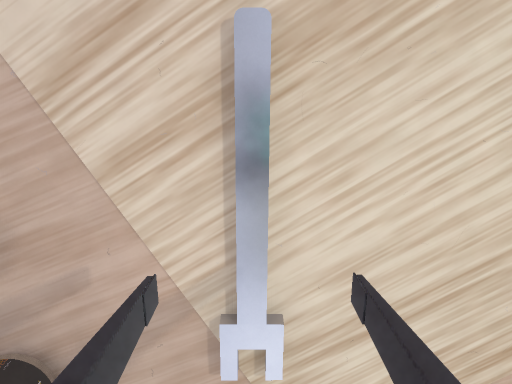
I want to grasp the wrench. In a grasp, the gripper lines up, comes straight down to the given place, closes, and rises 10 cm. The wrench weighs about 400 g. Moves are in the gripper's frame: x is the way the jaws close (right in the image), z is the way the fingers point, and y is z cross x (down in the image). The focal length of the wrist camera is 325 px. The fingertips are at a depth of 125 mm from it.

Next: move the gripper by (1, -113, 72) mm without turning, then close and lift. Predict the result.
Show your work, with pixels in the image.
Open fingertips: (181, 14) and (327, 14)
Their height above the table: 4 mm
Way in: clear.
The fingers overlap it by 7 mm from their tips.
Width at the pads: 17 mm
Once gripped, the pads press on it head-on.
Weight: about 400 g
Center of mass: (252, 235), 119 mm horizontally from the middle of where it's gripped
That's more twist than the pads can resist.
Answer: It swings in the fingers, since they grip too far from its center of mass.
